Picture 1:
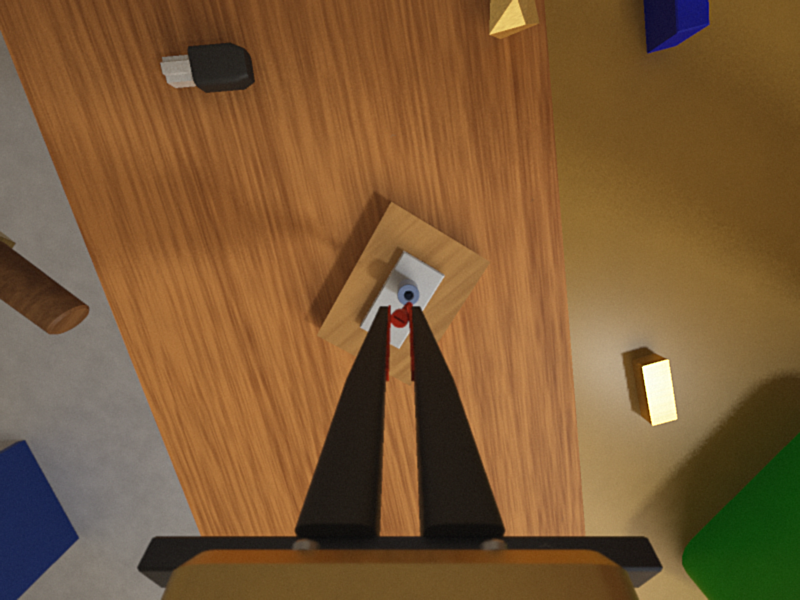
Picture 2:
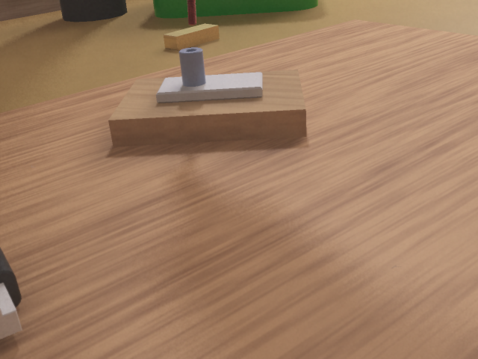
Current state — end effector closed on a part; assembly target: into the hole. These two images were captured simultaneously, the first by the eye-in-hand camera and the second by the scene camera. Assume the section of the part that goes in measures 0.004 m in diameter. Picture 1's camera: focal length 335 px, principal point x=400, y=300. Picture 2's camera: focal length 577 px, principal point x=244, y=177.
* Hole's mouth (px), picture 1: x=408, y=295
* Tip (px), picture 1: x=409, y=305
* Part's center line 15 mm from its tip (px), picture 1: x=403, y=313
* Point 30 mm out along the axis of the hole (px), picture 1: x=410, y=310
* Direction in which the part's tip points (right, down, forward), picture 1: [0.19, -0.21, 0.96]
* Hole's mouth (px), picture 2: x=190, y=50
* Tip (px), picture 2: x=192, y=23
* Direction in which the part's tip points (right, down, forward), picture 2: [-0.01, 0.81, 0.58]
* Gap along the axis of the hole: 12.1 mm
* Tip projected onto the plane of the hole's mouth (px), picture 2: x=195, y=49
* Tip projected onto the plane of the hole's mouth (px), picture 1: x=408, y=299
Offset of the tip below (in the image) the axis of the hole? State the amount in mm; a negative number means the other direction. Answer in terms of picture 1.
2.4
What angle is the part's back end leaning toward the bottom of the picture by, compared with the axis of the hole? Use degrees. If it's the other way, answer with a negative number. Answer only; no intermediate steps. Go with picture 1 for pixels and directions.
-1
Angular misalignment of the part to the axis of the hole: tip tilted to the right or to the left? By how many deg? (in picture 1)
11° right
